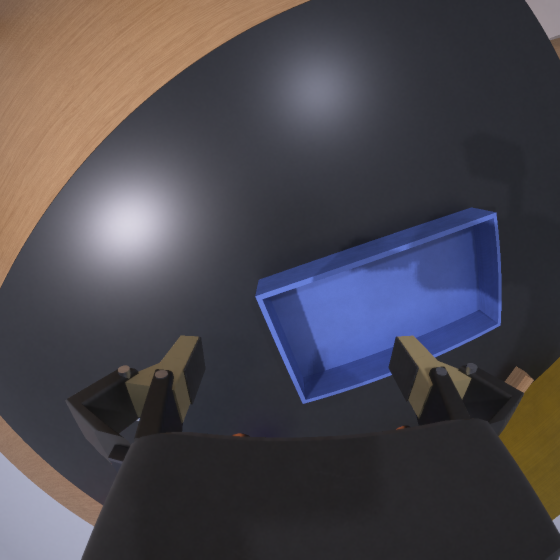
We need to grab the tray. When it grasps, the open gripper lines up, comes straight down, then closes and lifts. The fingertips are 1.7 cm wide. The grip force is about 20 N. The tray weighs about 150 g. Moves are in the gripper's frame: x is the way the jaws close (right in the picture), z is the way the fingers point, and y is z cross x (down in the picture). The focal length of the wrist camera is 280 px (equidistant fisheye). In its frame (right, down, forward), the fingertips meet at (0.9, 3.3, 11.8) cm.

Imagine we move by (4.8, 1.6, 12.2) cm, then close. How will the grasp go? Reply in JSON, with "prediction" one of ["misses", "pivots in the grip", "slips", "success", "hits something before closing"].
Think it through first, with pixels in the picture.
Open fingertips: (295, 289) and (388, 290)
Their height above the table: 0.5 cm
Way in: a finger hits the tray at (277, 293).
Answer: {"prediction": "hits something before closing"}
